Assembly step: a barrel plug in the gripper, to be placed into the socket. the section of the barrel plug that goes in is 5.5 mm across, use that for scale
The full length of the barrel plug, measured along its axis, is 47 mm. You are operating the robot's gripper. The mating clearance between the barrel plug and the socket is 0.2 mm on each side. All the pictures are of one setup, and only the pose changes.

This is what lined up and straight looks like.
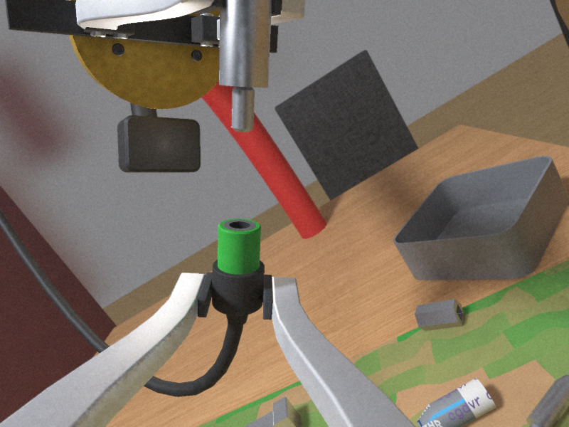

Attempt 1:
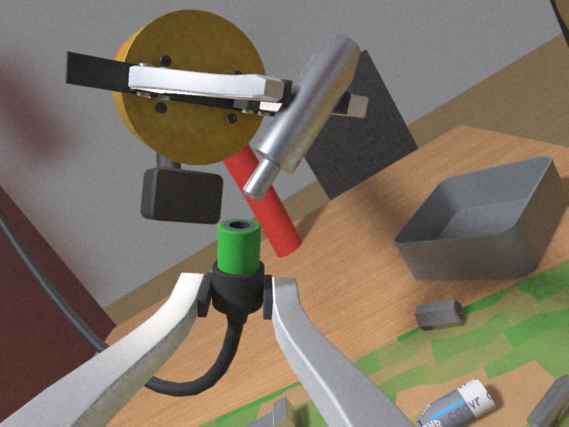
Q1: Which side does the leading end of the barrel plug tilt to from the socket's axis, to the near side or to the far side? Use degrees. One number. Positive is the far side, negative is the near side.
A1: -17.3
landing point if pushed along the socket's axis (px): [249, 232]

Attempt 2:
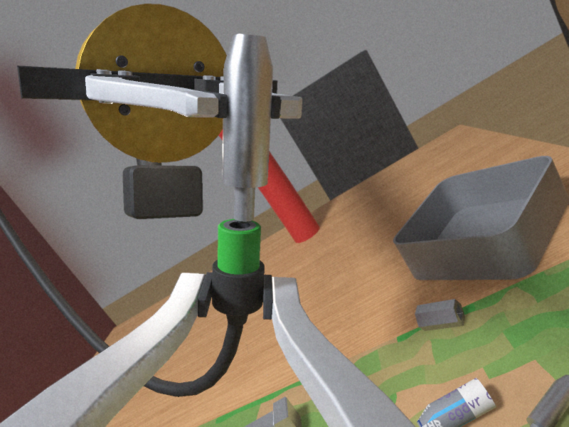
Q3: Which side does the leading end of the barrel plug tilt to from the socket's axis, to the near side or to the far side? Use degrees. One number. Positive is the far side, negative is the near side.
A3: 0.0
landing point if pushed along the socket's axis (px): [243, 224]

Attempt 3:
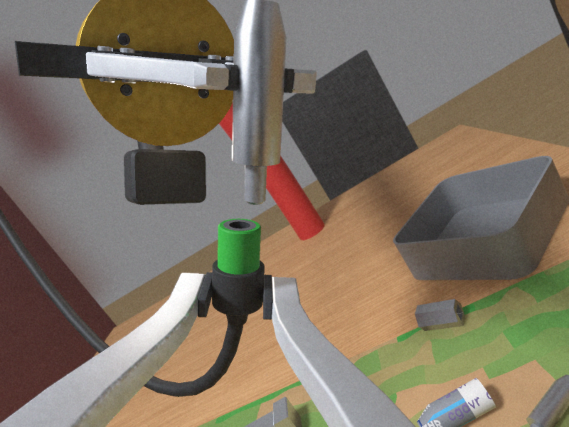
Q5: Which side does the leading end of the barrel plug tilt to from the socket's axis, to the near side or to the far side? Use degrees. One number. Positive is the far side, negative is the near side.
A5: +0.1
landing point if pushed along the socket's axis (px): [253, 230]

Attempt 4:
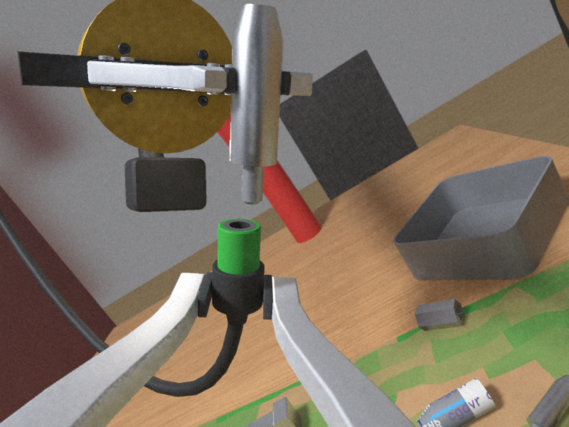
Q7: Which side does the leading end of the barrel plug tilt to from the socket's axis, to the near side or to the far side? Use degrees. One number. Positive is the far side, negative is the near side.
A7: 0.0
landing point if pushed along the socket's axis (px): [251, 228]

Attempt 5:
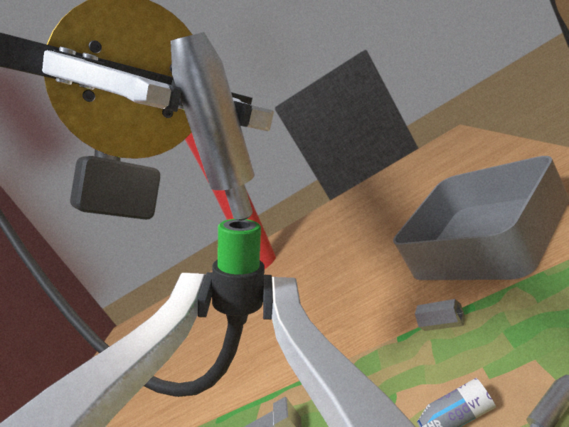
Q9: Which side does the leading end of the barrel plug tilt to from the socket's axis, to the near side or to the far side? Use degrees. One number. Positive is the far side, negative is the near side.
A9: +5.9
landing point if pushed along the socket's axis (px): [243, 224]

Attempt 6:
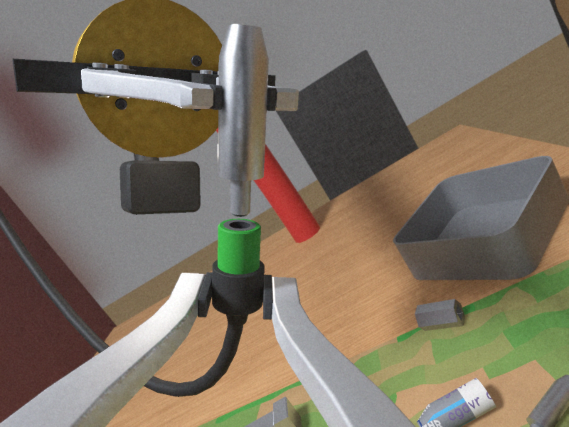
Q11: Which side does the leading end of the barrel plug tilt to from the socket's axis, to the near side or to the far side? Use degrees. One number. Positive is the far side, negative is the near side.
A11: +0.2
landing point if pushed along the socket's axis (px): [239, 225]

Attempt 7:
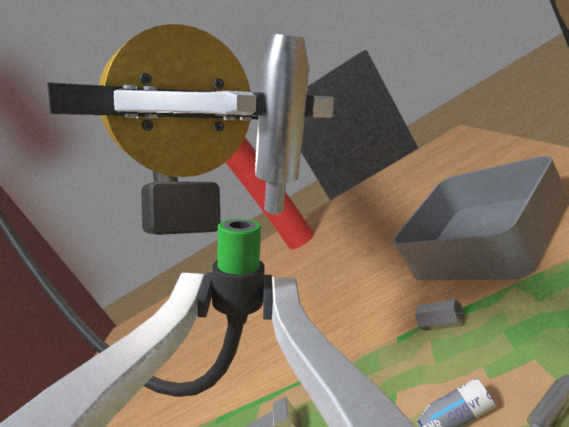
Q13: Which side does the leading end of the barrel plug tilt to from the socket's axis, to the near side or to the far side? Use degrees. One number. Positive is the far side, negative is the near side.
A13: +5.1
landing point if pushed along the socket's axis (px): [273, 218]
